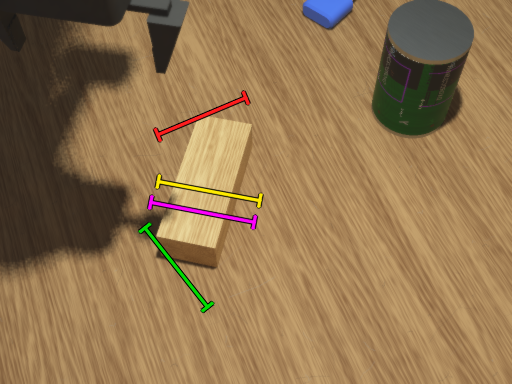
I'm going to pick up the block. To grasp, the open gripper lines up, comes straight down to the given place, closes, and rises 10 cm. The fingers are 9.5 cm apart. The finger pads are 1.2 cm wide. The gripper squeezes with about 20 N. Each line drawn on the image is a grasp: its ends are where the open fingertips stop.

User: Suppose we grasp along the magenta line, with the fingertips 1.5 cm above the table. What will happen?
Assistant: It's held firmly, and lifts cleanly.
